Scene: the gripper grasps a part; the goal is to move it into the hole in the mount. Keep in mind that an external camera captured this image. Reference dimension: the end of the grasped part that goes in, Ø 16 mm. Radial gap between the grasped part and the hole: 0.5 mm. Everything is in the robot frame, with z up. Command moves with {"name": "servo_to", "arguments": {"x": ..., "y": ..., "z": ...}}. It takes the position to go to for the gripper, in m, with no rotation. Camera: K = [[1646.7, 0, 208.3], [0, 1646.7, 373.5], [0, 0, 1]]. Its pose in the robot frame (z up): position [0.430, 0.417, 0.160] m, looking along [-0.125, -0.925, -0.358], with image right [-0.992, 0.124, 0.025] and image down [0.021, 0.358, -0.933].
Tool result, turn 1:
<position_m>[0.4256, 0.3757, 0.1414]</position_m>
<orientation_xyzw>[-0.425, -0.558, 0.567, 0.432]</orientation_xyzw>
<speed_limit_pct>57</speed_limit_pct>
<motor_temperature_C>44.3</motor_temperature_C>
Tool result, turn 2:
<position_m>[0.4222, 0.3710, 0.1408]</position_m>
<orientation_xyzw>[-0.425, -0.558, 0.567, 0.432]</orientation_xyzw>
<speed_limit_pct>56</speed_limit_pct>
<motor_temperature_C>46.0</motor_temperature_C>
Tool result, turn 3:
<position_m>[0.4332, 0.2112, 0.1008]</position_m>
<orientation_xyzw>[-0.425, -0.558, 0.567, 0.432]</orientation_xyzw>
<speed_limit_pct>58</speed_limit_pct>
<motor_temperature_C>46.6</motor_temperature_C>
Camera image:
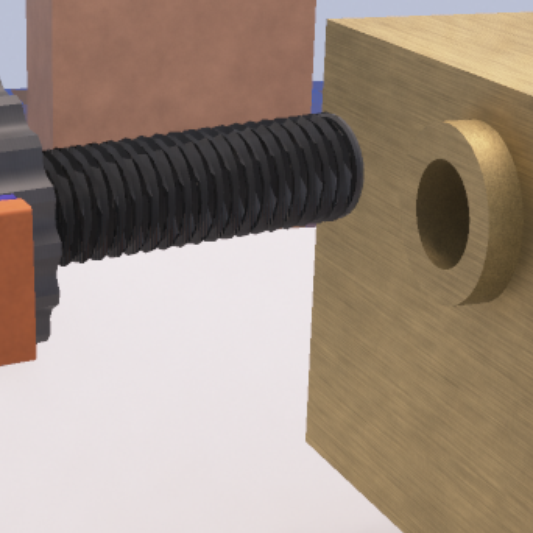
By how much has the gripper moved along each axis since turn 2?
[0.0110, -0.1598, -0.0400]
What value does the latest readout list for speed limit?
58%
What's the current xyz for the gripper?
[0.4332, 0.2112, 0.1008]
